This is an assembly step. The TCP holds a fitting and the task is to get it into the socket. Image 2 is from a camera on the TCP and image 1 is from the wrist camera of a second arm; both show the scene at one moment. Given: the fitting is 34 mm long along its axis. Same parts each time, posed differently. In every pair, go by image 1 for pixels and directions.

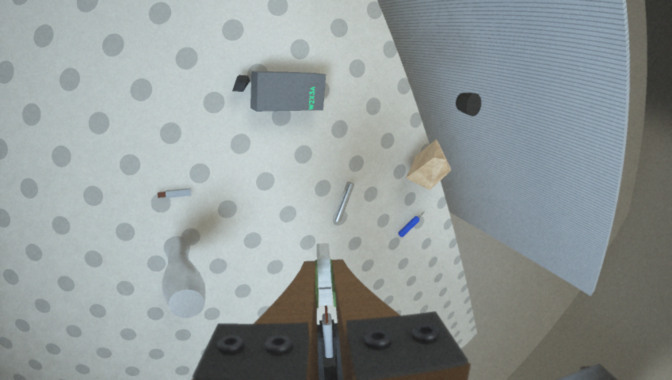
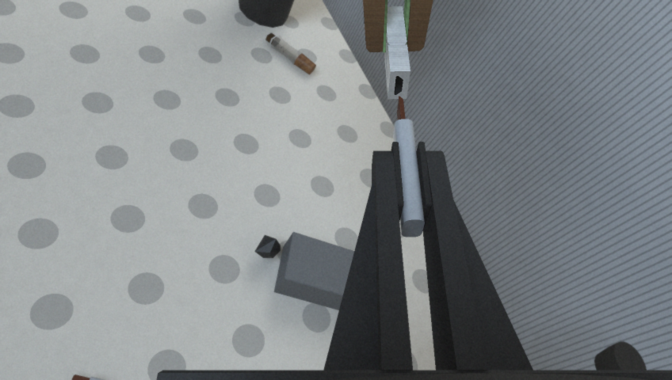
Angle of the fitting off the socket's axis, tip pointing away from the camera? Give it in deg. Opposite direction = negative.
0
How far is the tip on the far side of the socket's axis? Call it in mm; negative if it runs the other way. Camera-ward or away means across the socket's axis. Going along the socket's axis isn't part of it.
0.1

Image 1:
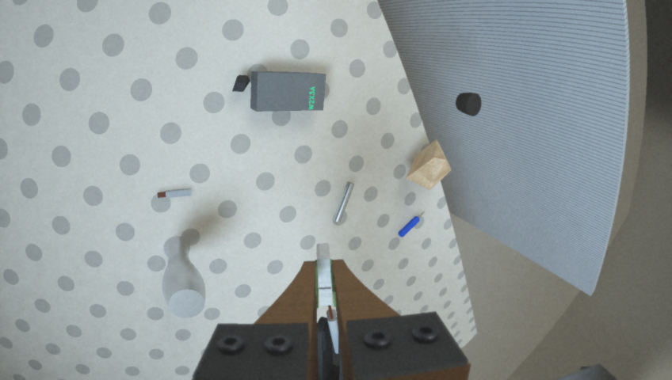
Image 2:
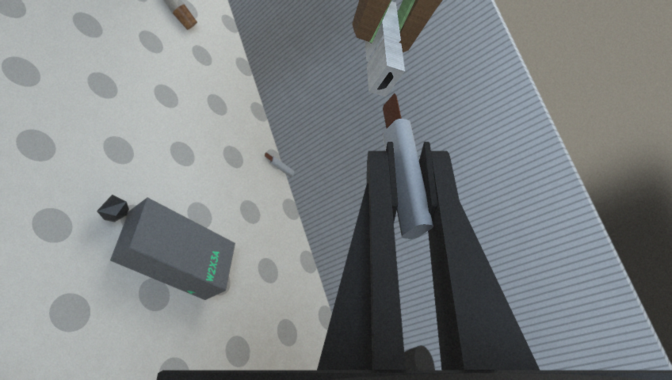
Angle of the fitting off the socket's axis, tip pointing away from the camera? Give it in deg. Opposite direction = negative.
-1
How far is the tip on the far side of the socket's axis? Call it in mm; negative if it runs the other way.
1.0

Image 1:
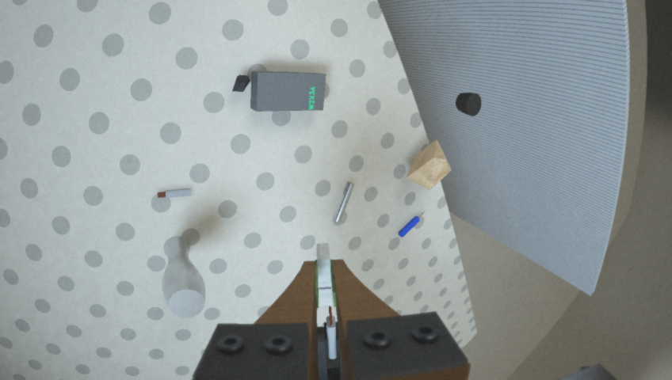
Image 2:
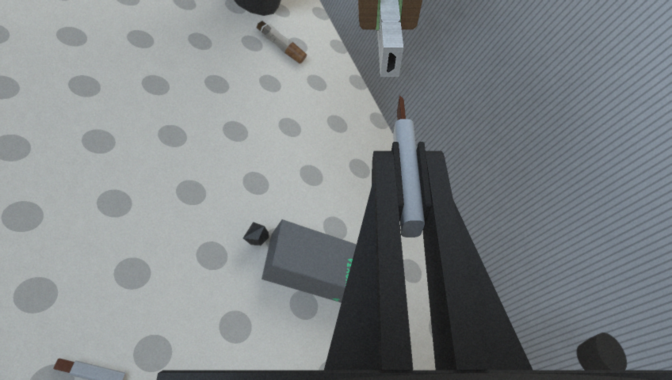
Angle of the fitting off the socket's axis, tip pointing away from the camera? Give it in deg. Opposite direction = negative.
0
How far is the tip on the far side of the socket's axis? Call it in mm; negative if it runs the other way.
2.7

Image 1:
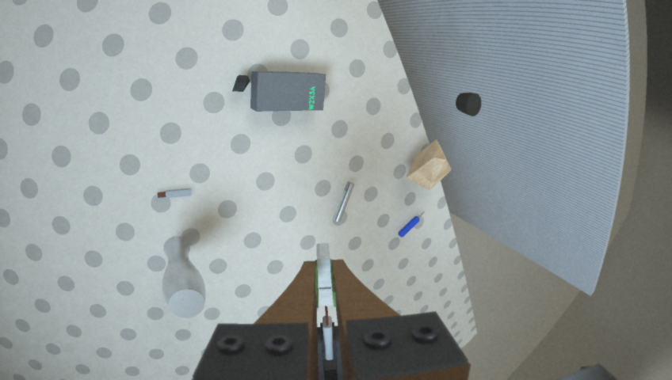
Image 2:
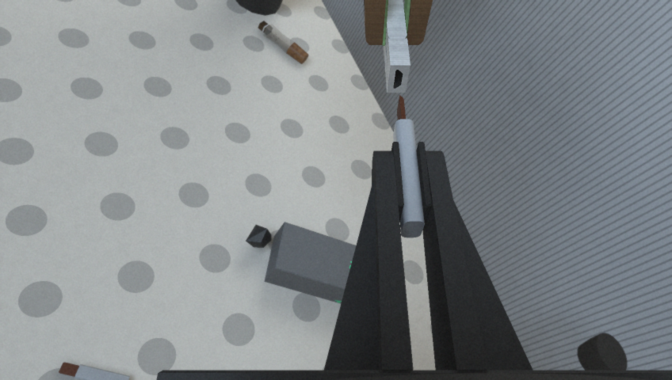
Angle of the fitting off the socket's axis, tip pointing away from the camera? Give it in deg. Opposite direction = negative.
0
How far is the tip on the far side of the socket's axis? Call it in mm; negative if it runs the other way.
0.0

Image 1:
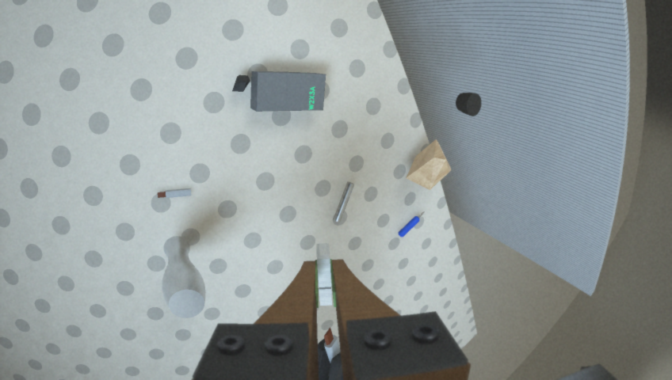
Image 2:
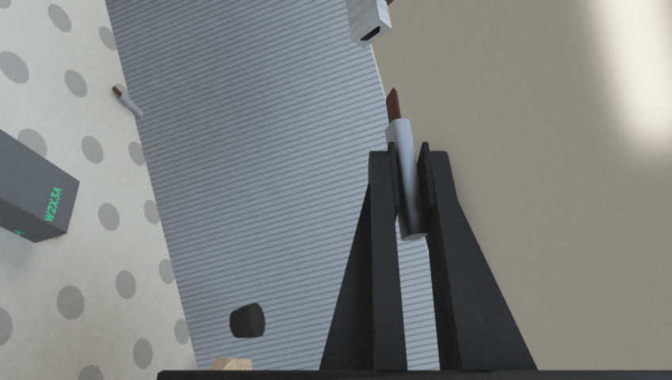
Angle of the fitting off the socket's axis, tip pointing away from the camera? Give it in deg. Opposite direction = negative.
-6
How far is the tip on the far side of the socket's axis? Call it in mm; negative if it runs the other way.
-2.7
